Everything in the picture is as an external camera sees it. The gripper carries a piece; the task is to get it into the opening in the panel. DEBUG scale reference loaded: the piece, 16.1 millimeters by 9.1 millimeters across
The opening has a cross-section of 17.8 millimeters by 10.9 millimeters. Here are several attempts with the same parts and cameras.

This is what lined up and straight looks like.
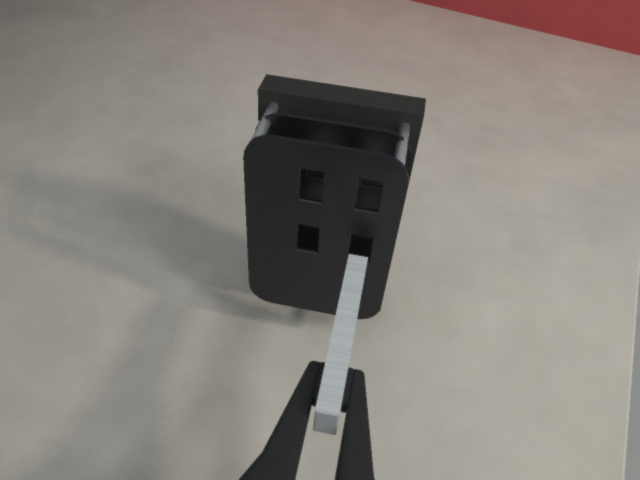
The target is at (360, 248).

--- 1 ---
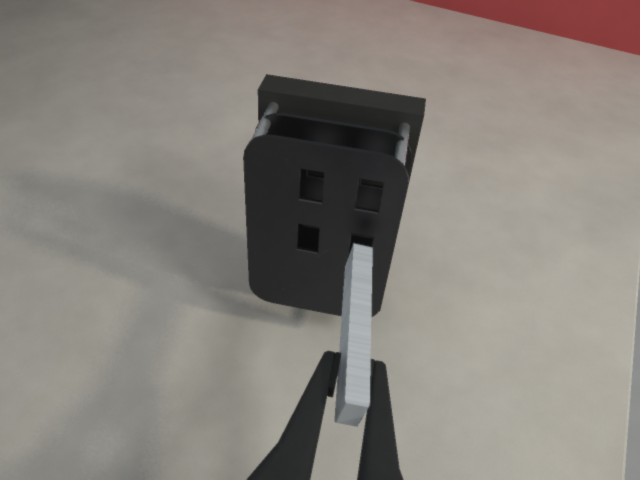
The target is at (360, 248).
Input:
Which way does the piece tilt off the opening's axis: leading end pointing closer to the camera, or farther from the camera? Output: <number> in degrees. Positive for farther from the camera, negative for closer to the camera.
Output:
1.4
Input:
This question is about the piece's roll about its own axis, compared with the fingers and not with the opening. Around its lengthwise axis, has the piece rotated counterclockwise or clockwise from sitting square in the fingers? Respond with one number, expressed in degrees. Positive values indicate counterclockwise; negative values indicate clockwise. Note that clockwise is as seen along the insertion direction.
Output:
-8.8
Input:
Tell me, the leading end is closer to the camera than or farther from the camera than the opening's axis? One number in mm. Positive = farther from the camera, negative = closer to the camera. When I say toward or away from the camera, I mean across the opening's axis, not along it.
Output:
-6.0
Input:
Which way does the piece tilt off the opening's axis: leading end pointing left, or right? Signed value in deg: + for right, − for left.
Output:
-6.0

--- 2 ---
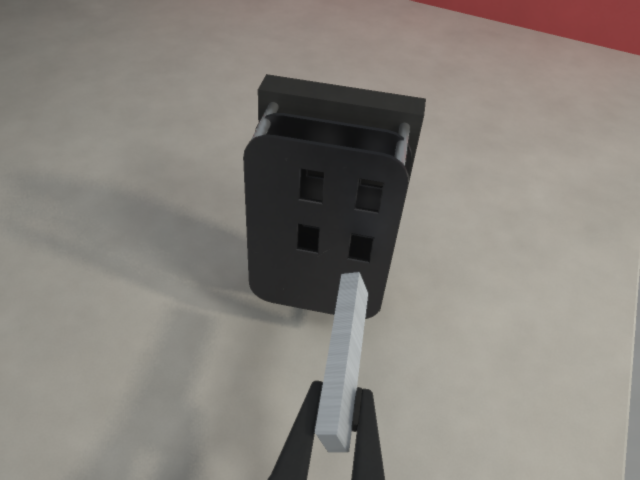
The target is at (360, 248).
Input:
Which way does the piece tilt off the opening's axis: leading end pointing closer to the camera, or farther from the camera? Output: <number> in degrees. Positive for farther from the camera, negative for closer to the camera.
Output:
-0.9
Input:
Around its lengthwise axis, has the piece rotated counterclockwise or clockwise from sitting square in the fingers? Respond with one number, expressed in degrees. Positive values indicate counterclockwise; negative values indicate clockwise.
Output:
22.1
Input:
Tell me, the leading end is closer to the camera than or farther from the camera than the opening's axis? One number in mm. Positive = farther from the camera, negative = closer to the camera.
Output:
10.5
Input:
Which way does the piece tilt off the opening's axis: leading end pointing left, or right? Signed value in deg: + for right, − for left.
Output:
-2.2

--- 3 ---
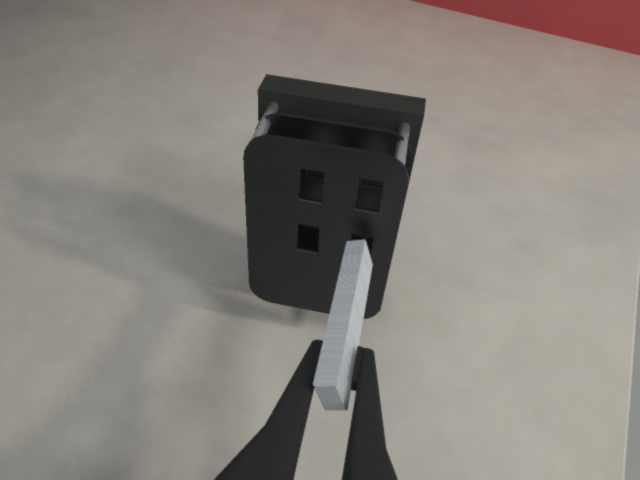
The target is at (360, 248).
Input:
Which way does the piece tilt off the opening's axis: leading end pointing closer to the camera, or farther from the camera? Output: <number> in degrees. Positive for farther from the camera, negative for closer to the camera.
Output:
3.5
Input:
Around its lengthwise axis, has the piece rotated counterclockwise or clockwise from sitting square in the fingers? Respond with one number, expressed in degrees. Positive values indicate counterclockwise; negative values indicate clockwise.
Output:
17.9
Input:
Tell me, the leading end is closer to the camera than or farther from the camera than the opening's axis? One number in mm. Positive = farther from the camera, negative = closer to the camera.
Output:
-5.1

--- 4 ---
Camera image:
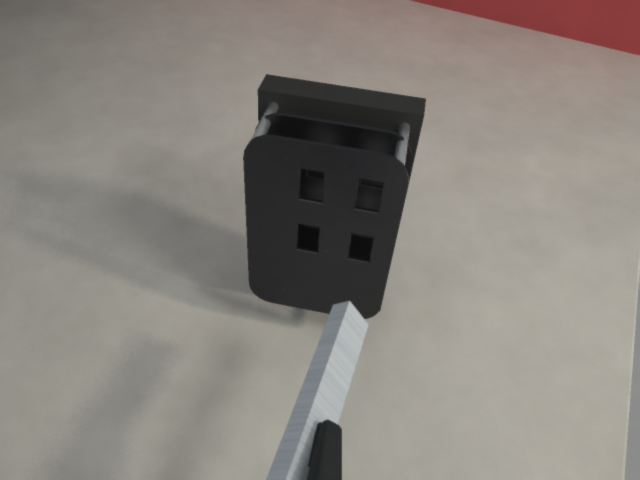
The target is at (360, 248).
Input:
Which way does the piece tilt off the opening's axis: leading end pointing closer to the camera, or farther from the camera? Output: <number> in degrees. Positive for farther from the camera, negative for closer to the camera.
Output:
0.2
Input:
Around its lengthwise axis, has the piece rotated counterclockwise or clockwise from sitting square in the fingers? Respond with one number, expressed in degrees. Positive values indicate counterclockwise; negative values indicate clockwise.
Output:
-19.3
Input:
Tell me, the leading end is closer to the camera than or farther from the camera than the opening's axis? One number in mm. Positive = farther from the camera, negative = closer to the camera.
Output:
1.2
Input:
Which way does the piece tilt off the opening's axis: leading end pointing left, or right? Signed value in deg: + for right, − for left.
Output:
6.5
